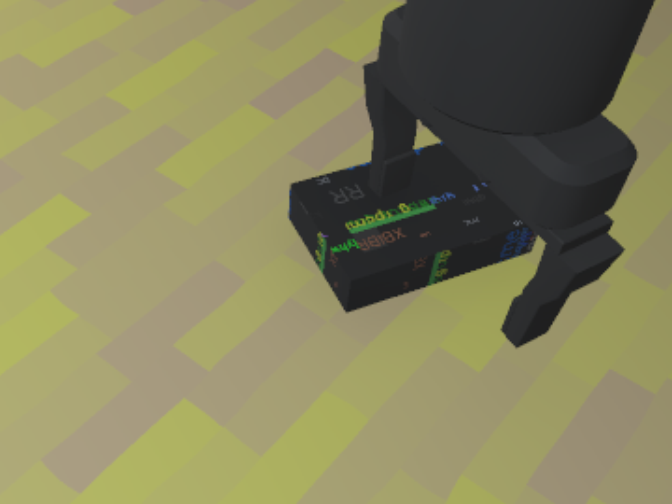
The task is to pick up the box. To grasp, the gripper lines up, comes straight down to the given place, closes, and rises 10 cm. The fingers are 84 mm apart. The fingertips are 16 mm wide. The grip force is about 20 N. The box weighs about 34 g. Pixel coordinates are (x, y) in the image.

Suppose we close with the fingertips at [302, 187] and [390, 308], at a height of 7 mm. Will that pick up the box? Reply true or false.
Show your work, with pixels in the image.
Way in: clear.
The fingers overlap it by 15 mm from their tips.
Width at the pads: 64 mm
Once gripped, the pads press on it head-on.
Weight: about 34 g
Center of mass: [412, 218], 36 mm horizontally from the middle of where it's gripped
The pads can hold that.
Answer: true
